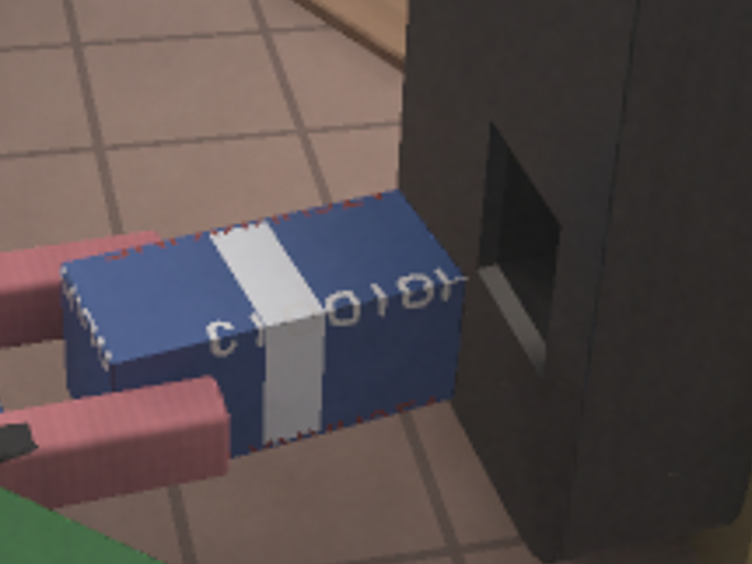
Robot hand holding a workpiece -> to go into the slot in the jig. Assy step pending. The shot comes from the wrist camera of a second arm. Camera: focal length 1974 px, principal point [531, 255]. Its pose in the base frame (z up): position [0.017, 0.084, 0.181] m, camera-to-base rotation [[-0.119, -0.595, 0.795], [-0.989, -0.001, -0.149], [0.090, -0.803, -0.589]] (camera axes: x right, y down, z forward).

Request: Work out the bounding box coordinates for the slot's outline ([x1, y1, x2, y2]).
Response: [483, 140, 553, 358]
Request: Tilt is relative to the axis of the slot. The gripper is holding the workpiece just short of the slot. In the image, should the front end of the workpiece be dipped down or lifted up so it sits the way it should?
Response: down
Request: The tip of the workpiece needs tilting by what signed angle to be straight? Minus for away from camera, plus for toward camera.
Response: +5°
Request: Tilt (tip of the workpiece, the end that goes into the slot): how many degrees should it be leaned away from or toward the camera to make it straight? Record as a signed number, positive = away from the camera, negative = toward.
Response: -5°
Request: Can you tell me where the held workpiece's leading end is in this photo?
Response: [428, 292]
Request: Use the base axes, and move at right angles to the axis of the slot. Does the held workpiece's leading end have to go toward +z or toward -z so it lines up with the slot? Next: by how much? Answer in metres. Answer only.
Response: 0.0044 m +z
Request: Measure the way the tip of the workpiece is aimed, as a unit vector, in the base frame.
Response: [0.36, -0.93, 0.00]
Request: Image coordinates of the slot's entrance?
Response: [516, 248]
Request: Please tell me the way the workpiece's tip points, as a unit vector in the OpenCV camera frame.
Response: [0.88, -0.21, 0.42]
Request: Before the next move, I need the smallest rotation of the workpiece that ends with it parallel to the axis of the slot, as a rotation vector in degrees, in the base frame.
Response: [0, 0, -6]
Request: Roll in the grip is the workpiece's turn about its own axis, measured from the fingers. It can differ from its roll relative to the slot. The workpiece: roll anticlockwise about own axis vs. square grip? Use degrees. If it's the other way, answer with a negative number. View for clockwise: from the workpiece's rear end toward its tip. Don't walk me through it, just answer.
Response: 0
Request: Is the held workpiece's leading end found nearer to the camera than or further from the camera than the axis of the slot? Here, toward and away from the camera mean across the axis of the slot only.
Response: further
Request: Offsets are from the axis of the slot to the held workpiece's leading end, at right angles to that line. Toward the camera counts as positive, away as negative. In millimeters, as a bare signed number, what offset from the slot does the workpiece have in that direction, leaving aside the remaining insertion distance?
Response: -2.8
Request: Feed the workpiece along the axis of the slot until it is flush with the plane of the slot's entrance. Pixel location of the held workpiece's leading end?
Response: [513, 278]
